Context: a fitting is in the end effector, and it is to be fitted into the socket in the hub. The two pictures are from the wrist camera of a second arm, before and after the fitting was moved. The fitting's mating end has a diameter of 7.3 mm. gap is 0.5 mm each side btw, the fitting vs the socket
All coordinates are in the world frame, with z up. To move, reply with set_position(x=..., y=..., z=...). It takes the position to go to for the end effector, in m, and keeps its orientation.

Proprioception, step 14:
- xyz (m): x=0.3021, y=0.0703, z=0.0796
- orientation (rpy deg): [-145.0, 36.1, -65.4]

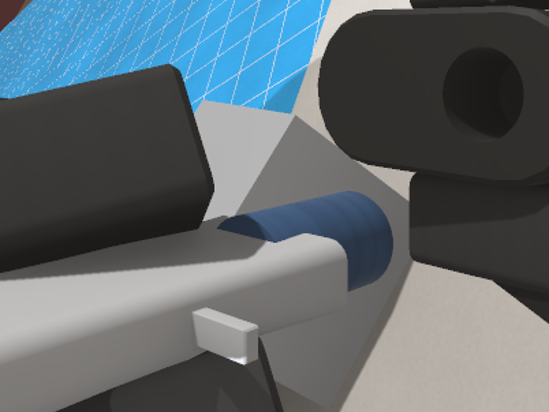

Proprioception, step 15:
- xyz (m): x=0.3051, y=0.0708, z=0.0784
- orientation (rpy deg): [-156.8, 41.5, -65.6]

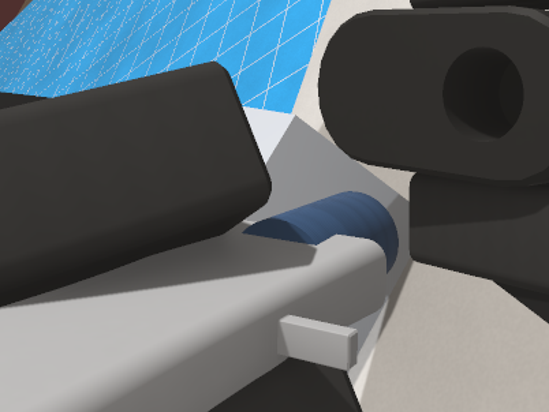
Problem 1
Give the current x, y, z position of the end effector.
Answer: x=0.3051, y=0.0708, z=0.0784
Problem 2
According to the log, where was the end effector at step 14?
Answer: x=0.3021, y=0.0703, z=0.0796
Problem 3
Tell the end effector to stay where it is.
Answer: set_position(x=0.3051, y=0.0708, z=0.0784)
